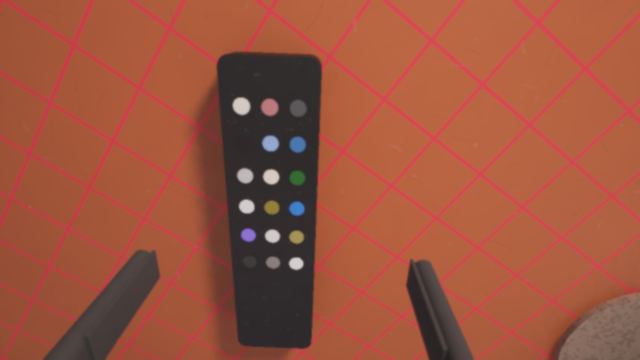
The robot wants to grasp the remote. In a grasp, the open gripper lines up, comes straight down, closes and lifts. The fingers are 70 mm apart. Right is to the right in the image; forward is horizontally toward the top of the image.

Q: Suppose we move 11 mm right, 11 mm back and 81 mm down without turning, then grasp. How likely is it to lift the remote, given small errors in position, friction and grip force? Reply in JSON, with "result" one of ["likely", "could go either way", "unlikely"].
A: {"result": "unlikely"}

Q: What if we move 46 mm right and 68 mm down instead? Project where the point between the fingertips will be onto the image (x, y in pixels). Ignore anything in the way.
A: (400, 175)

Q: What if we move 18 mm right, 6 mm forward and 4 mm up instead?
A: (349, 262)

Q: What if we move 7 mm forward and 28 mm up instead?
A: (264, 329)

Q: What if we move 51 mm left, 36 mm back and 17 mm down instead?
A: (154, 317)

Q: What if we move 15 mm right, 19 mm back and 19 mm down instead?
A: (335, 278)

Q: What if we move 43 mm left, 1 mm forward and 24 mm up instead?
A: (70, 333)

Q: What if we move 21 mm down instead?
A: (290, 229)

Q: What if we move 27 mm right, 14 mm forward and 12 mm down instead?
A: (375, 203)
